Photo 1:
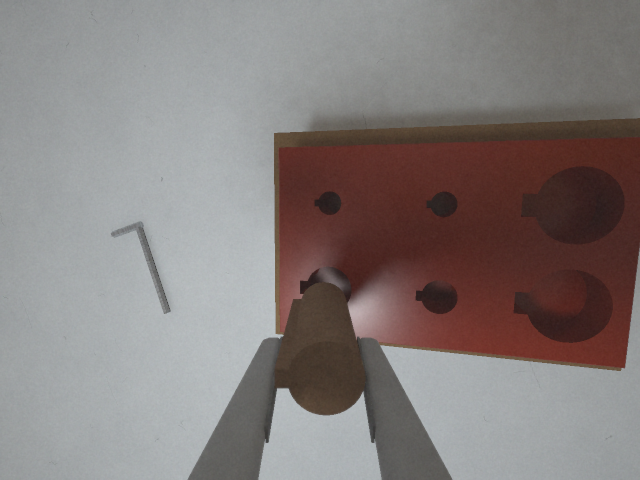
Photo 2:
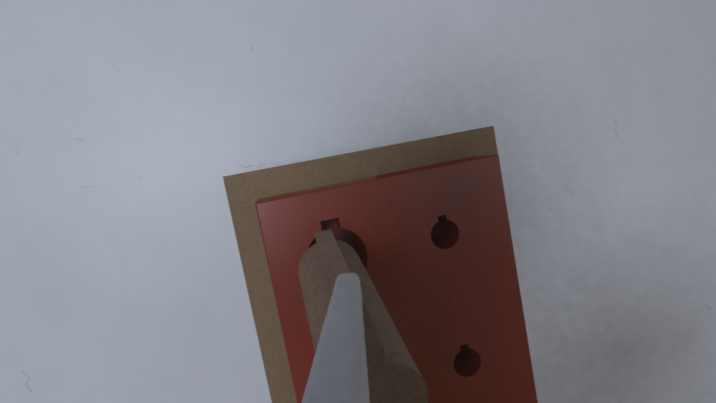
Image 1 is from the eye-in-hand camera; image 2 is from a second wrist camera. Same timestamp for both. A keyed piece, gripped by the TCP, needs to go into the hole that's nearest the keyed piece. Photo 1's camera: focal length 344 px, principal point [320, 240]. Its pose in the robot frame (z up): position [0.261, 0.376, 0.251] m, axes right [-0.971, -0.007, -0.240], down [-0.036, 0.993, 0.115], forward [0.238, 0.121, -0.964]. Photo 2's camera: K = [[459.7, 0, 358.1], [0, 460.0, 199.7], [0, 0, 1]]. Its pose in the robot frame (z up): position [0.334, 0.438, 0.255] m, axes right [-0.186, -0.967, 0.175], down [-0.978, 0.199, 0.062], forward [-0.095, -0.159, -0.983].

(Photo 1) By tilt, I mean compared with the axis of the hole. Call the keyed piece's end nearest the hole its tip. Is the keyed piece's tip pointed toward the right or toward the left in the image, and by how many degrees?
Toward the left, 14°

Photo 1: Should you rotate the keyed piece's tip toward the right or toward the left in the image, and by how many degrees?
Toward the right, 14°

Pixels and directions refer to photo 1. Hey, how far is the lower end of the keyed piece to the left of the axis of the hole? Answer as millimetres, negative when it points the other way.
-0.3

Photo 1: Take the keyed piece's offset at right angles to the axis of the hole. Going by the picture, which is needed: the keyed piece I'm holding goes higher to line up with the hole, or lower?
higher

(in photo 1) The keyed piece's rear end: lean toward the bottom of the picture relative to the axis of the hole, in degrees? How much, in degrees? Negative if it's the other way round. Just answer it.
0
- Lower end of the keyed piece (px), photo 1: [323, 304]
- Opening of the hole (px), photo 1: [328, 289]
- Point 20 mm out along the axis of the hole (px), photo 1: [319, 300]
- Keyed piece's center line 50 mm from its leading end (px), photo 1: [325, 350]
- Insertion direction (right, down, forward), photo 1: [0.24, -0.12, 0.96]
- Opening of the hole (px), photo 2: [337, 258]
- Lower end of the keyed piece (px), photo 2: [329, 268]
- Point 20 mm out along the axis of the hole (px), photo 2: [344, 269]
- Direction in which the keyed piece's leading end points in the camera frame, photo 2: [-0.22, -0.30, 0.93]
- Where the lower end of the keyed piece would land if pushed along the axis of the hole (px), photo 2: [326, 261]
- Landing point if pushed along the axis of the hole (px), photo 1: [329, 297]

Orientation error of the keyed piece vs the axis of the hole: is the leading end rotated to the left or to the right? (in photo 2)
Left
